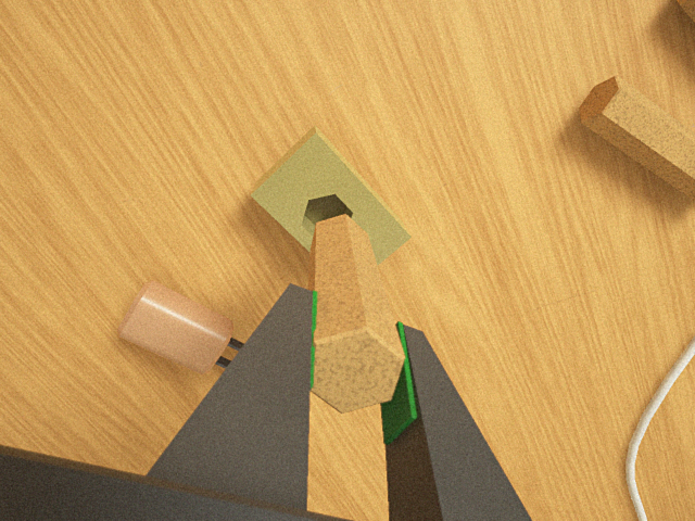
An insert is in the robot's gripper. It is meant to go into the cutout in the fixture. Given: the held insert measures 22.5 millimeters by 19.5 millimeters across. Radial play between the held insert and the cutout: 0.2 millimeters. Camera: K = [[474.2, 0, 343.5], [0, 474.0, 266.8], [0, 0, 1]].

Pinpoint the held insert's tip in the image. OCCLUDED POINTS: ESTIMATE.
(338, 241)
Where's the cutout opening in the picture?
(327, 218)
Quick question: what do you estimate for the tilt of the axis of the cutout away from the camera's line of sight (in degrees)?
19 degrees
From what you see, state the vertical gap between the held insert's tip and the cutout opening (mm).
29 mm
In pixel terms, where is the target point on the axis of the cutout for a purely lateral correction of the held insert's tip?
(330, 243)
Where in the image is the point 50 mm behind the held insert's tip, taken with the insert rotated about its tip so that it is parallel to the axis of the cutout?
(350, 307)
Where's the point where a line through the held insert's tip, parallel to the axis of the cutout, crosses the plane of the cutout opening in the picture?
(334, 217)
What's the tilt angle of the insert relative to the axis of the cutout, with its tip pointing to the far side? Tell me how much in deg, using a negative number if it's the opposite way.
2
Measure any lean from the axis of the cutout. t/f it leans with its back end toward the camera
true
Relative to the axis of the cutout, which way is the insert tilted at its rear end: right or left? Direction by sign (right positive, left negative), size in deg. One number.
-1
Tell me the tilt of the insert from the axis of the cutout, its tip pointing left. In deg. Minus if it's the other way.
-1
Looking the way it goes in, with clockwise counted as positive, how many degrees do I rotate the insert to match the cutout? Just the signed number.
+4
